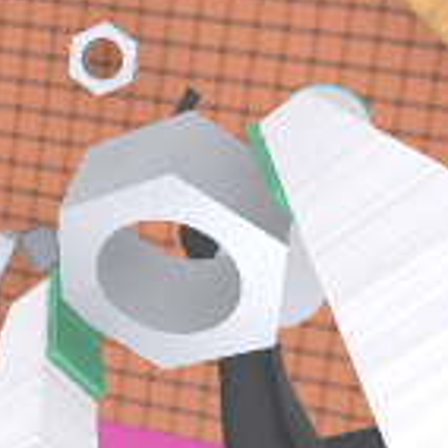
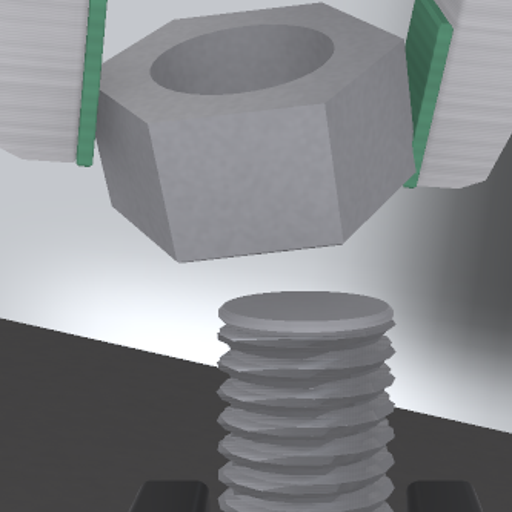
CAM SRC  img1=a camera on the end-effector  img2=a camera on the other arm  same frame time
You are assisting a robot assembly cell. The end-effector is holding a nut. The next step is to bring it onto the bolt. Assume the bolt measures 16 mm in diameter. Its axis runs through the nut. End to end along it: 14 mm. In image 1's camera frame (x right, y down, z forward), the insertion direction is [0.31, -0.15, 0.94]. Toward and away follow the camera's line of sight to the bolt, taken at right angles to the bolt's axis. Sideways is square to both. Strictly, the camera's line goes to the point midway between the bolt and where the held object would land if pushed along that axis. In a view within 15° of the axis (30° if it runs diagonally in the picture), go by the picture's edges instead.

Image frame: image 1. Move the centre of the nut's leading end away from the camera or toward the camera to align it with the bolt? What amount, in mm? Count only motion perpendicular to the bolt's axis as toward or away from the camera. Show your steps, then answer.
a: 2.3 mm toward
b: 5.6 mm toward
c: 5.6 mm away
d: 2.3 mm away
Image 1: leading end at (187, 207), bolt at (270, 275)
Image 2: leading end at (264, 191), bolt at (306, 305)
Let g be the gap along the axis, d the offset away from image 1's camera, and s the offset to the right in image 1
s ≈ -13.4 mm
In image 1 it looks -4.0 mm out along the axis: 0.35 g + 0.93 d + 0.14 s = -4.0
In image 2 it looks 11.0 mm out along the axis: 0.98 g - 0.11 d - 0.14 s = 11.0
Solving: g = 8.7 mm, d = -5.6 mm
Answer: c

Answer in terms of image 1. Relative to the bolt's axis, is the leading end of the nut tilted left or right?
Left

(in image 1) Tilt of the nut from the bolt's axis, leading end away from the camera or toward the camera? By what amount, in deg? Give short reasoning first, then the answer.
Leading end at (187, 207)
10 mm back along its center line: (173, 258)
If it were straight, that would be at (169, 229)
The difference has a component of 25.4 px away from the camera
At about 7.99 px/mm, that's 25.4 / 7.99 = 3.2 mm
Its tail end leans asin(3.2 / 10) = 19° that way, so its leading end points toward the camera
Answer: Toward, 19 degrees
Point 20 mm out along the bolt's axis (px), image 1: (248, 333)
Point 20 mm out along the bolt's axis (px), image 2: (306, 73)
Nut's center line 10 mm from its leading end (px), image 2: (248, 94)
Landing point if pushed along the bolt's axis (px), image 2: (265, 279)
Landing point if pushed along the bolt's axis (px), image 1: (200, 191)
